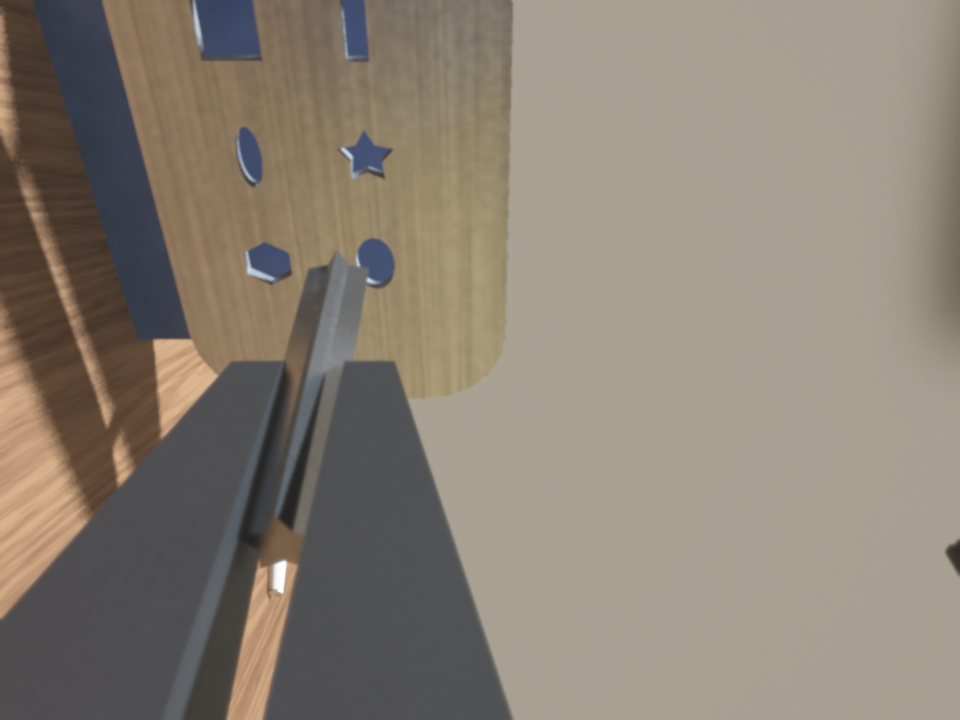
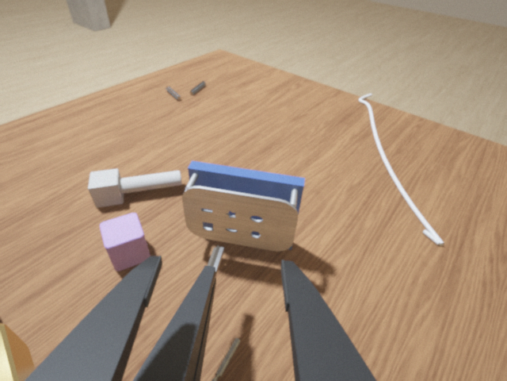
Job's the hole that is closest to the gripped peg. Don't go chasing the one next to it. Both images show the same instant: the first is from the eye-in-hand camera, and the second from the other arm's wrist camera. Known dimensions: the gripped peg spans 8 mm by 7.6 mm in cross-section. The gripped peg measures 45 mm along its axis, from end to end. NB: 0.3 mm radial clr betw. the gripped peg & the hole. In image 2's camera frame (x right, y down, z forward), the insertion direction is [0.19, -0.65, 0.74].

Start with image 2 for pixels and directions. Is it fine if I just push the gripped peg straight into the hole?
Yes. It's lined up and straight, so guide it straight in.

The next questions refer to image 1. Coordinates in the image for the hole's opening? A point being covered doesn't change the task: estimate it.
(366, 157)

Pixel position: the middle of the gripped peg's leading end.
(339, 276)

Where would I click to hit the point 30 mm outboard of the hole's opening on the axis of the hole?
(344, 258)

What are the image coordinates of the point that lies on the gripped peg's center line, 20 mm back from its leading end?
(318, 374)

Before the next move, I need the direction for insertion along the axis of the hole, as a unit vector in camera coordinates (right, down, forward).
[0.00, -0.63, 0.77]

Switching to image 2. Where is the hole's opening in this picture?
(231, 214)

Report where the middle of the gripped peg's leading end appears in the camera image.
(219, 248)

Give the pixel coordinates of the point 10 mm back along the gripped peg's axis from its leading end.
(215, 260)

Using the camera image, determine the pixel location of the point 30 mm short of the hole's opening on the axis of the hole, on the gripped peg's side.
(221, 243)

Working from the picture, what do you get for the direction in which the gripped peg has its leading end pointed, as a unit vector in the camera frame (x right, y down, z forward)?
[0.19, -0.65, 0.74]

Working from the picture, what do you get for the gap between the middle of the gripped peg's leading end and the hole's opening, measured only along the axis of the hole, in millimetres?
34.9

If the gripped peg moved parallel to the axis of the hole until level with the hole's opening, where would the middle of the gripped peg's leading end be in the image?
(231, 214)

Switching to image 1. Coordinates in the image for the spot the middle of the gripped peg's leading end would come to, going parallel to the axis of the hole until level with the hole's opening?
(366, 156)
